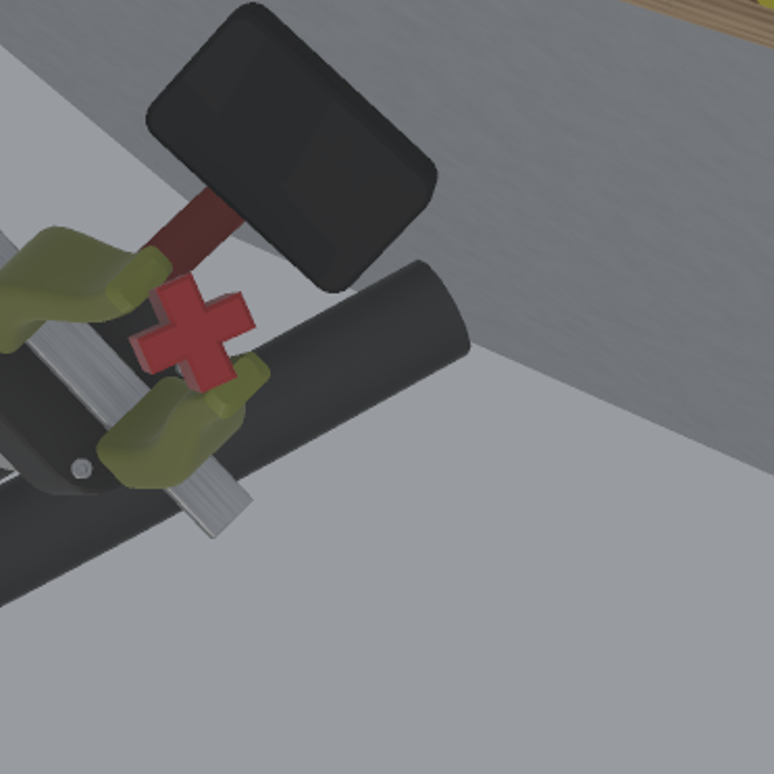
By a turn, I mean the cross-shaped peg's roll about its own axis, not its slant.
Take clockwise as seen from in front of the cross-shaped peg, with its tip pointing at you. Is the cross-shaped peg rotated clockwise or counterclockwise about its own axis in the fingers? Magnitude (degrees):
19 deg clockwise

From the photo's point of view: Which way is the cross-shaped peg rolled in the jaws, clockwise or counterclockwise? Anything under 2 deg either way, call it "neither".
clockwise

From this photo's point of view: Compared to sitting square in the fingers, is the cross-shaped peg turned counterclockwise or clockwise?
clockwise

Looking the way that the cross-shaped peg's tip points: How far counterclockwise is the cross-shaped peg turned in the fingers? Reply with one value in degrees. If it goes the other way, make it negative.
19
